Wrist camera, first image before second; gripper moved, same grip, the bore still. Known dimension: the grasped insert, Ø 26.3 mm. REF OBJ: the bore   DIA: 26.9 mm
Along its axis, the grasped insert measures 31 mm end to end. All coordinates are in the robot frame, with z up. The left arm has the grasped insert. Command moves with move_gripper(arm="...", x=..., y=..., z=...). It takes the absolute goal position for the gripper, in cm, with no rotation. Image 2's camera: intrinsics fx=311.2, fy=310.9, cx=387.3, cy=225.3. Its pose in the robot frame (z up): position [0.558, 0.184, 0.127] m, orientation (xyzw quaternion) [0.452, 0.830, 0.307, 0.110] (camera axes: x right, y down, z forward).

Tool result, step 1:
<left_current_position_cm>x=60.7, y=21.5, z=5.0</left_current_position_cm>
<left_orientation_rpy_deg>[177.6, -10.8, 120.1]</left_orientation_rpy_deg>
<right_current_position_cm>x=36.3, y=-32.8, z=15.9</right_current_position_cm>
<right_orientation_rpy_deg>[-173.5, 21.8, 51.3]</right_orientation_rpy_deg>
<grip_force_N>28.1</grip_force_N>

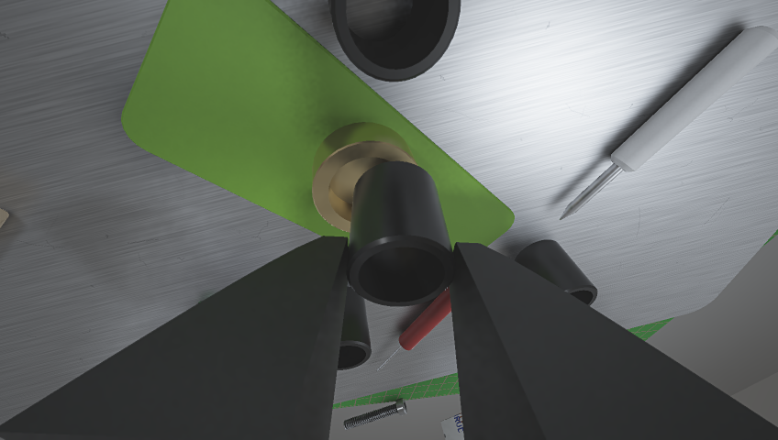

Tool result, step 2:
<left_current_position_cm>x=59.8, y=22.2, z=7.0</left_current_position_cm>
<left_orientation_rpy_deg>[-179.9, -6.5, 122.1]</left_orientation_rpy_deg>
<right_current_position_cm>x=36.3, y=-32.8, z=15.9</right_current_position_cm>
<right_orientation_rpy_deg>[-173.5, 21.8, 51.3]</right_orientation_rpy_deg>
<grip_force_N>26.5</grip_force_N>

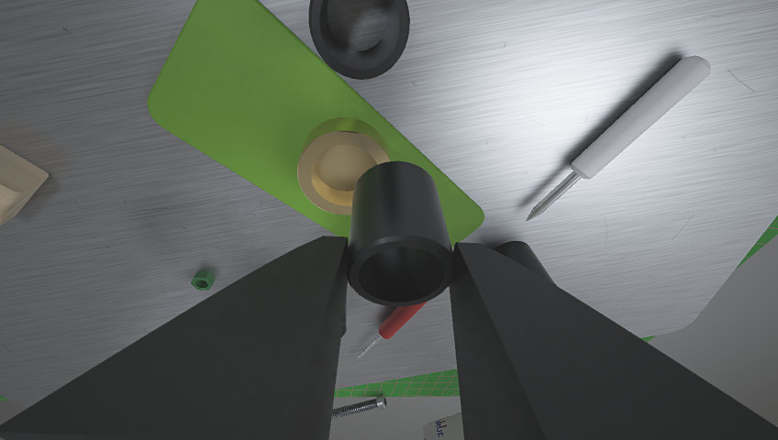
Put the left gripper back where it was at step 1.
move_gripper(arm="left", x=60.7, y=21.5, z=5.0)

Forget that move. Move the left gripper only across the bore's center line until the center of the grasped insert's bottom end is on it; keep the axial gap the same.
move_gripper(arm="left", x=61.3, y=21.3, z=7.0)

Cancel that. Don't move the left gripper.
move_gripper(arm="left", x=59.8, y=22.2, z=7.0)
